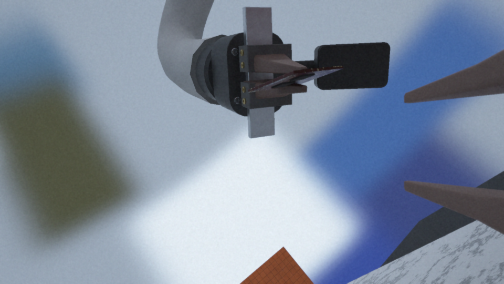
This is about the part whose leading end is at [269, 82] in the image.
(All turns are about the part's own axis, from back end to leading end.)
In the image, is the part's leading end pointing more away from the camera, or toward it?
toward
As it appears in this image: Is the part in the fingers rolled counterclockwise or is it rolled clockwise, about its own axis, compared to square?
counterclockwise
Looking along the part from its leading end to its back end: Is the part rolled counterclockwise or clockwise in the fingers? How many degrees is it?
18 degrees counterclockwise
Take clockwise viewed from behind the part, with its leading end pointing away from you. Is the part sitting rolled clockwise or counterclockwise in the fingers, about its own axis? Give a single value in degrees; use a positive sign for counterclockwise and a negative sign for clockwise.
-18
